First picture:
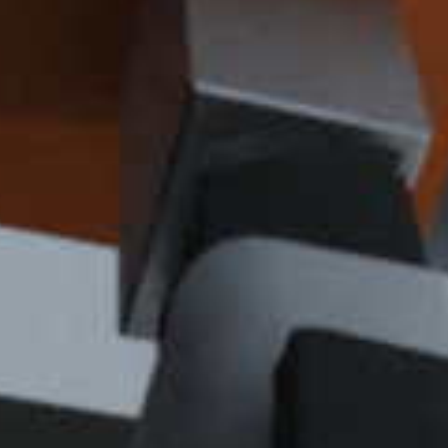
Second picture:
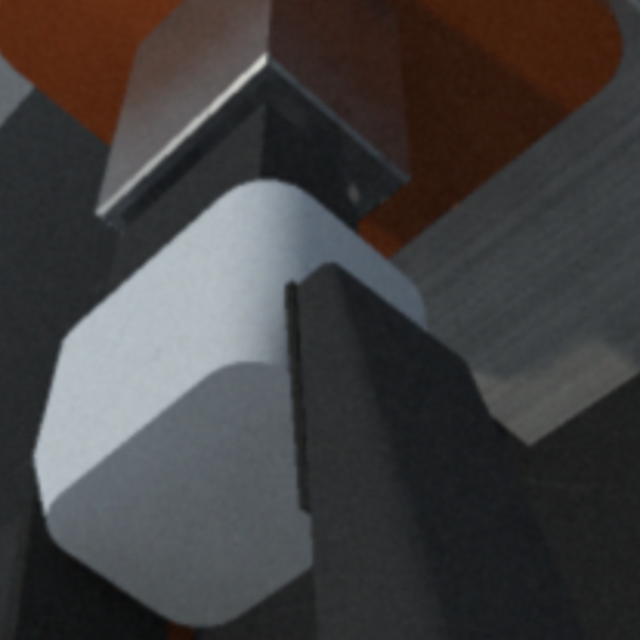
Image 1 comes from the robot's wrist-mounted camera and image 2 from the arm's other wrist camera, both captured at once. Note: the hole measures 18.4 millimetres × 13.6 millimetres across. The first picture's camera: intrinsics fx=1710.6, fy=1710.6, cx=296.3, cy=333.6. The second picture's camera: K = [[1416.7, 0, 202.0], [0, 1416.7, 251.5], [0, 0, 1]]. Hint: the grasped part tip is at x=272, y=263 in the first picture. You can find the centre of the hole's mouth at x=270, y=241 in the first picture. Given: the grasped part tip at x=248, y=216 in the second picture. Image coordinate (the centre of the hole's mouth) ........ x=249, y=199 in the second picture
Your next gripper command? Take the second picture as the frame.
It's lined up and straight, so push it straight in.
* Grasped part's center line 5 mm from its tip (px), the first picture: x=278, y=307
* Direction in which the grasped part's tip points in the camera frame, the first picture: [-0.08, -0.61, 0.79]
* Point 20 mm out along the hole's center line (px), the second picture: x=236, y=345
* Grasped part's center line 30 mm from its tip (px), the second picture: x=226, y=465
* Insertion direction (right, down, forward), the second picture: [0.08, -0.56, 0.82]
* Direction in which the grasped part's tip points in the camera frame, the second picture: [0.08, -0.56, 0.82]
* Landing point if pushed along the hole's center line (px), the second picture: x=250, y=199
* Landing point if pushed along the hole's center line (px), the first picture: x=269, y=241
